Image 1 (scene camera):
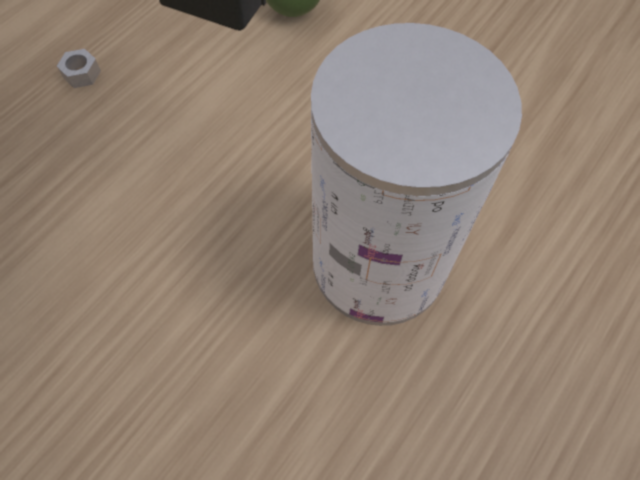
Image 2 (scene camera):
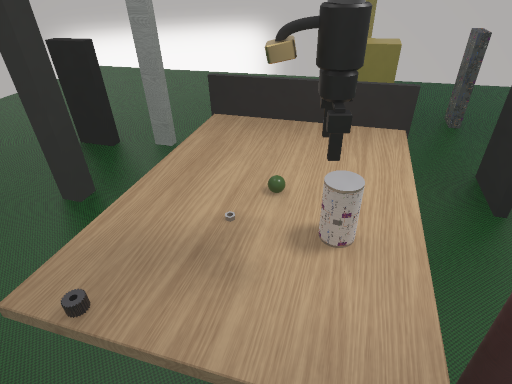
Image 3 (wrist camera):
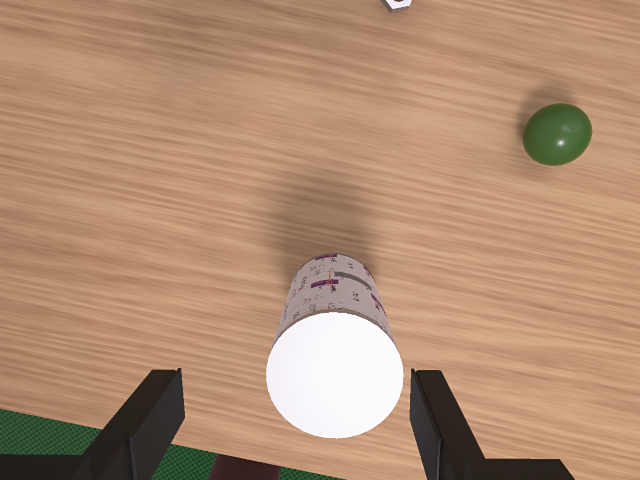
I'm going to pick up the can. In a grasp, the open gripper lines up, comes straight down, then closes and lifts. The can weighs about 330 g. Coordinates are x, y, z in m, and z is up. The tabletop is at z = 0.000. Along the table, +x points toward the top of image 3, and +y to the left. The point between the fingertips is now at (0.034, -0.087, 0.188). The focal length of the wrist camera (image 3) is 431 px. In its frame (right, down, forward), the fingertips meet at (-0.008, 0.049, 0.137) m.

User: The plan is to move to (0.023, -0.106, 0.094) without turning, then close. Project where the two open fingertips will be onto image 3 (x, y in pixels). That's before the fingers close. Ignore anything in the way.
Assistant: (280, 317) and (415, 317)

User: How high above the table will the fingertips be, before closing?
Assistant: 0.094 m

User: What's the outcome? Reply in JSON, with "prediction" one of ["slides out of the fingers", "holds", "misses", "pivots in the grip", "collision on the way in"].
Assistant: {"prediction": "collision on the way in"}
